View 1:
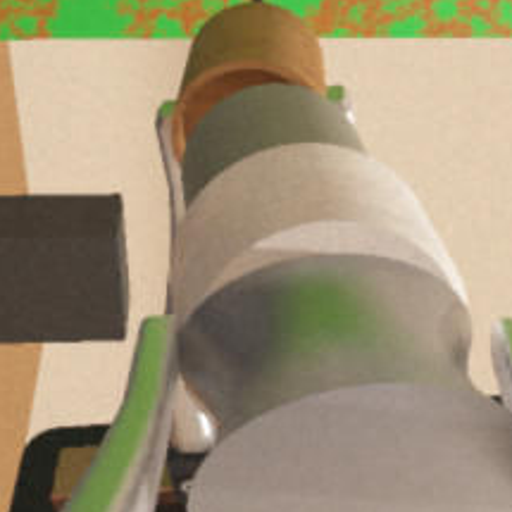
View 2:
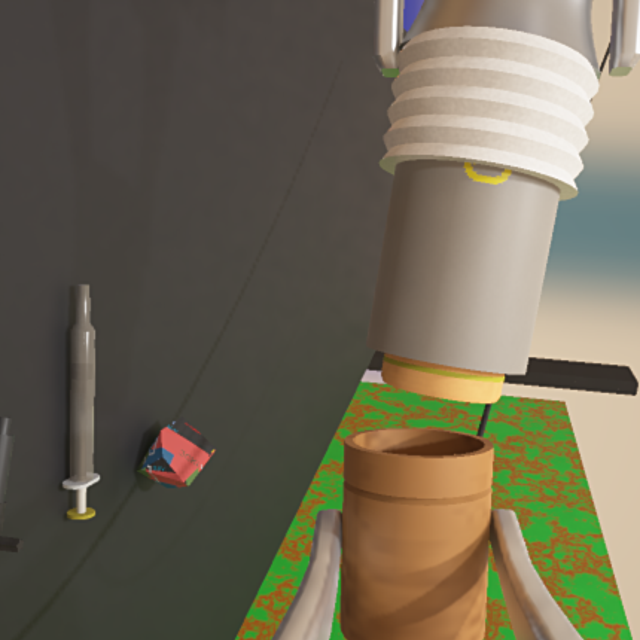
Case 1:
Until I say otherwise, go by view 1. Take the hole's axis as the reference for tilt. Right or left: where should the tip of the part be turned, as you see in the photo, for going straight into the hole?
right
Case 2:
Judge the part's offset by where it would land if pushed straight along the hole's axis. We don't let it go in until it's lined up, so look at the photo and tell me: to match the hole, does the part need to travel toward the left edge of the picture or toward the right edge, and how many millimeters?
Toward the left edge, 4 mm
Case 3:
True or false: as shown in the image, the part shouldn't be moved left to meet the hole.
False
